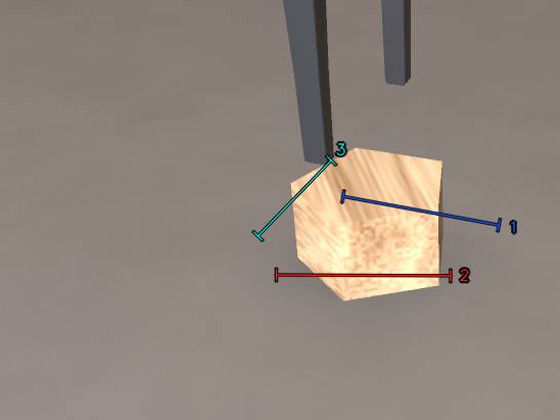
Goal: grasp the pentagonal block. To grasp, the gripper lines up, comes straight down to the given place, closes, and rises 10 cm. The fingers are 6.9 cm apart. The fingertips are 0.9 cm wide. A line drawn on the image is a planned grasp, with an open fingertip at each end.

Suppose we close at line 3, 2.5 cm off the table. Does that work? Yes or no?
No
